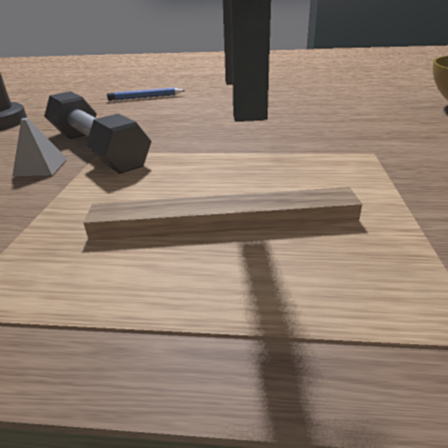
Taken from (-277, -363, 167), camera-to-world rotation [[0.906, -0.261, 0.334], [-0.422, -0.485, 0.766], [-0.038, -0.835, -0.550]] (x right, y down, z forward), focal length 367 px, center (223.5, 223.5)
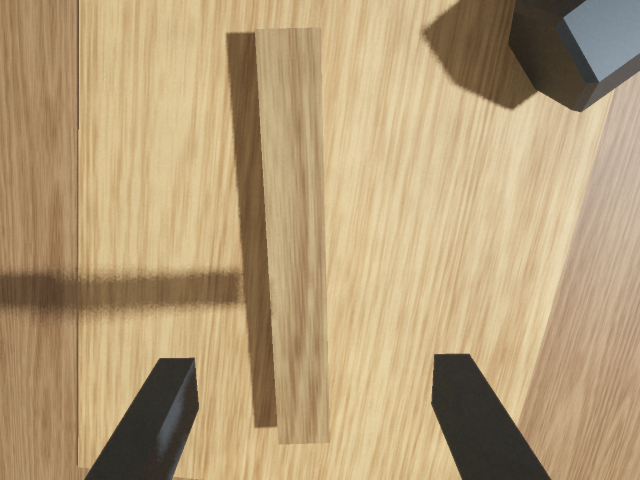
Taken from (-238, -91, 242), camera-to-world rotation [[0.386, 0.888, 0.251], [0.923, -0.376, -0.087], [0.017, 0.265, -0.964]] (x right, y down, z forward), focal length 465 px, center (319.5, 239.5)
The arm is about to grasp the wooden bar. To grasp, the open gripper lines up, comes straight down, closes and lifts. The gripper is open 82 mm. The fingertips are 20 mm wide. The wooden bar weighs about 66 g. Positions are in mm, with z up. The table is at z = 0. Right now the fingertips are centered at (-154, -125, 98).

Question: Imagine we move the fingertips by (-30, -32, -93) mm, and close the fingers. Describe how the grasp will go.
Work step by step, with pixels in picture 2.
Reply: Open fingertips: (159, 259) and (313, 257)
Their height above the table: 4 mm
Way in: a finger hits the wooden bar at (315, 247).
Answer: A finger hits the wooden bar on the way in.
